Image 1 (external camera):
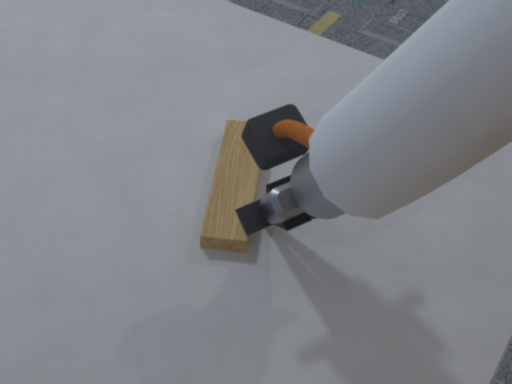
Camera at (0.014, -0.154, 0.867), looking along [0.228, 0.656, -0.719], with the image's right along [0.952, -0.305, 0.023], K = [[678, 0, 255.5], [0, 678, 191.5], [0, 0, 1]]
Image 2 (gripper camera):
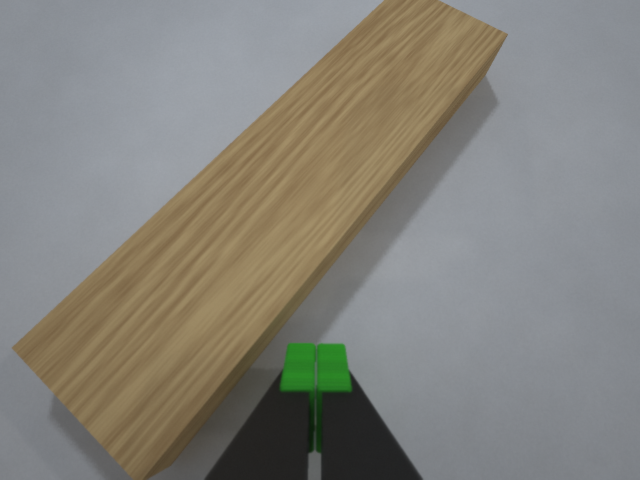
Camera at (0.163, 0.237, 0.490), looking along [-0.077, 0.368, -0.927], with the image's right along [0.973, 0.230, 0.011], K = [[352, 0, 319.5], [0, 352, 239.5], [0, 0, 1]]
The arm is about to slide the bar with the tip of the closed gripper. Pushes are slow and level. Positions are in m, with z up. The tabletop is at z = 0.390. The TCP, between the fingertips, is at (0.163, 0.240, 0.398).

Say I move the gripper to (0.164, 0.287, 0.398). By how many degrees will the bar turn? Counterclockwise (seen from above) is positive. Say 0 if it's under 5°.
0
